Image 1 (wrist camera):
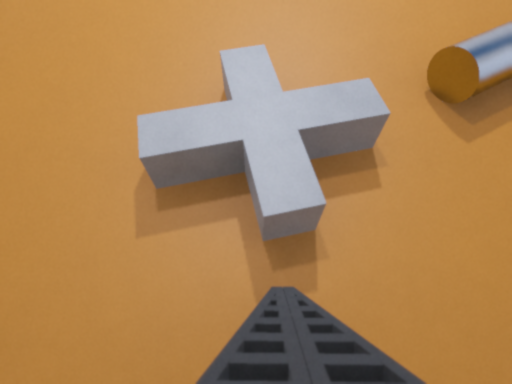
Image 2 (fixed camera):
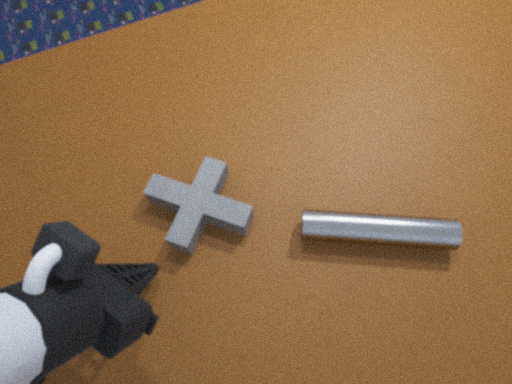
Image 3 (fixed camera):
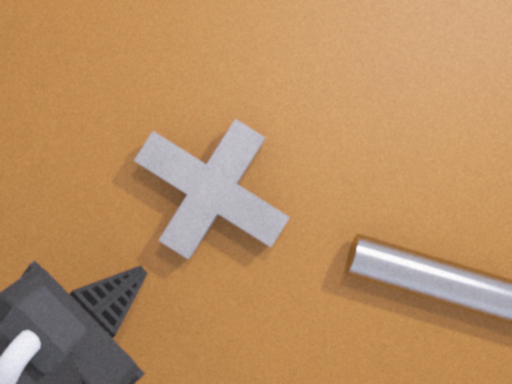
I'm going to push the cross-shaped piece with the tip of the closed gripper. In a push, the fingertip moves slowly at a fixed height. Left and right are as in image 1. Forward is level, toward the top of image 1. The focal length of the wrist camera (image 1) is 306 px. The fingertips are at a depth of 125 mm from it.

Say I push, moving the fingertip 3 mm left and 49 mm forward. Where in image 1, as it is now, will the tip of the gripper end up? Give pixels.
(272, 191)

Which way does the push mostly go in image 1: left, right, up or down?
up

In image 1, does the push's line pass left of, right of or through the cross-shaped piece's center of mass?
Through it

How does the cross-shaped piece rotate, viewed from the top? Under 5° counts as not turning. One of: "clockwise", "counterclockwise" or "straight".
straight

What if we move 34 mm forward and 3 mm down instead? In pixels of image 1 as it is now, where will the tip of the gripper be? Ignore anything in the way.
(278, 220)

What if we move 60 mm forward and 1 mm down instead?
(277, 173)

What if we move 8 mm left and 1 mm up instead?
(263, 294)
